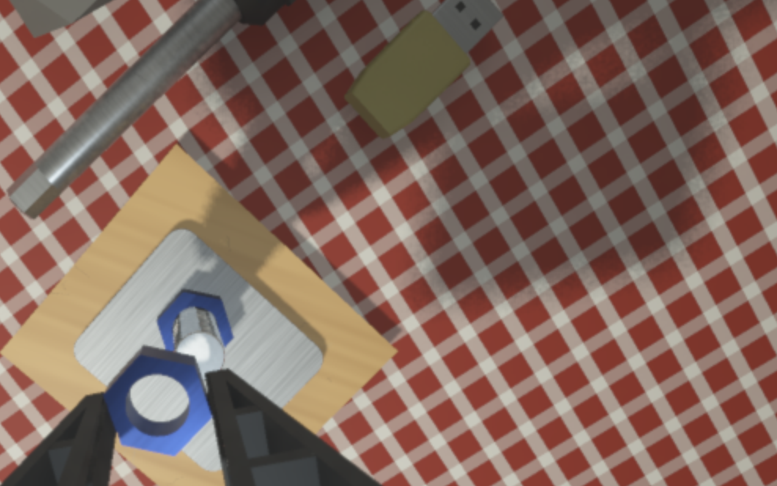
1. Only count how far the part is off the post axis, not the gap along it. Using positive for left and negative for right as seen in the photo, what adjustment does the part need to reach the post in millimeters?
-7.3 mm

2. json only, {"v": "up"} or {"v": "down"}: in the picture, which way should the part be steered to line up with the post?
{"v": "up"}

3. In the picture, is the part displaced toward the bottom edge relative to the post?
Yes
